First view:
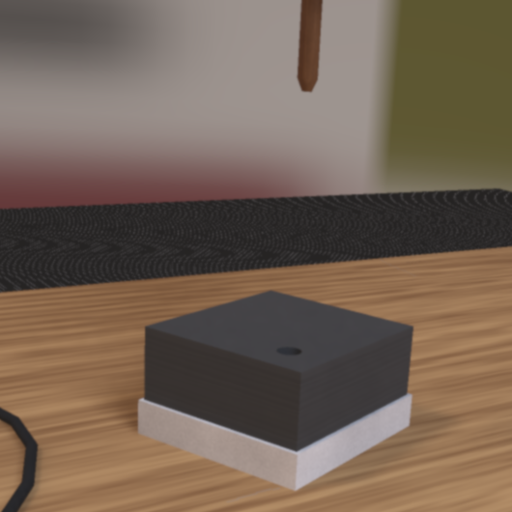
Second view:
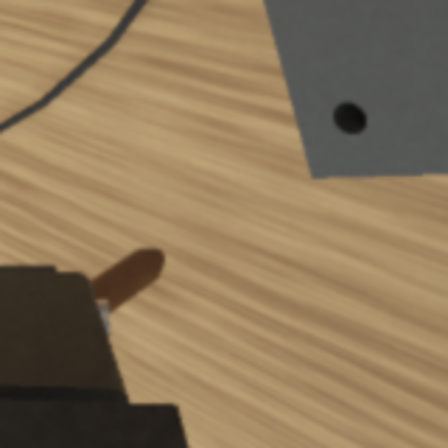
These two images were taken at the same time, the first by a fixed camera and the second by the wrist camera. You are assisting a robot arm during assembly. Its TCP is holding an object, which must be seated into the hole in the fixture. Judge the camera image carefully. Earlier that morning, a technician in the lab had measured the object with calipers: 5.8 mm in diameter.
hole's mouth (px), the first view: [289, 351]
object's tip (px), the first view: [306, 91]
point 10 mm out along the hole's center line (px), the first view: [291, 319]
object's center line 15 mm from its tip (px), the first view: [309, 35]
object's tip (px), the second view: [158, 256]
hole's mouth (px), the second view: [349, 118]
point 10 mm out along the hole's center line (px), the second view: [330, 131]
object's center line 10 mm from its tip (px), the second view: [122, 281]
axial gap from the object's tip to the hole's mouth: 77.1 mm
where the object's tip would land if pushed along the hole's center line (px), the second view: [351, 122]
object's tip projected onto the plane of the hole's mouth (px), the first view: [291, 351]
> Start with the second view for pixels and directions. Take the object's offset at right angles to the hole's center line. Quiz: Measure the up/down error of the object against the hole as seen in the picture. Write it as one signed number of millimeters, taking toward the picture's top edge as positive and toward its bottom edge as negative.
-0.8 mm
